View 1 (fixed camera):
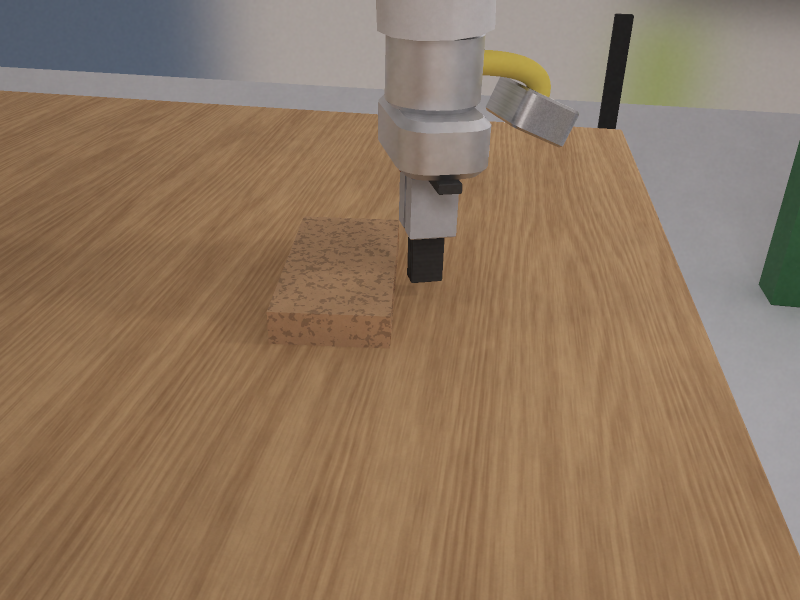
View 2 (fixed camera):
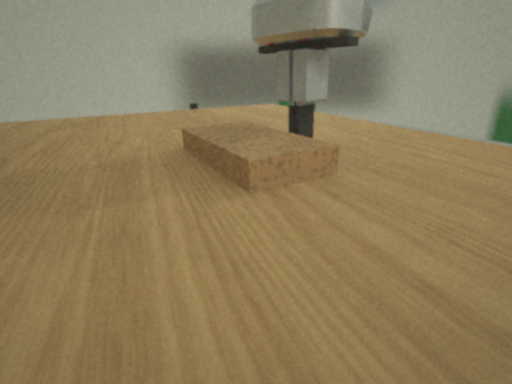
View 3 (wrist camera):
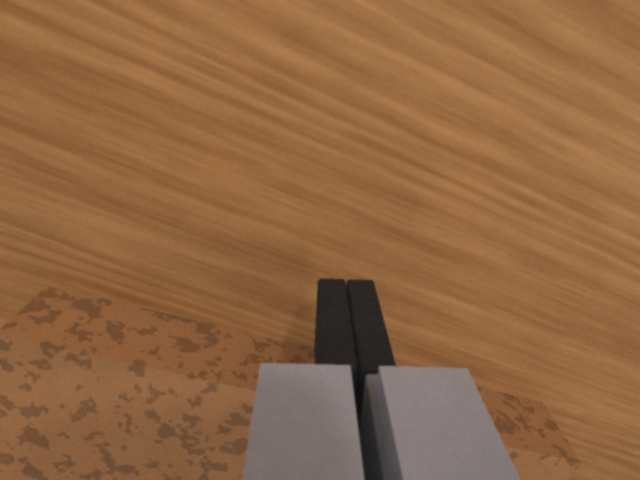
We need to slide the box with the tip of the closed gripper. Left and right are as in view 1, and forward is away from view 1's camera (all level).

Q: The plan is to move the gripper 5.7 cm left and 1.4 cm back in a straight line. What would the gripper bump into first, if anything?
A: The box
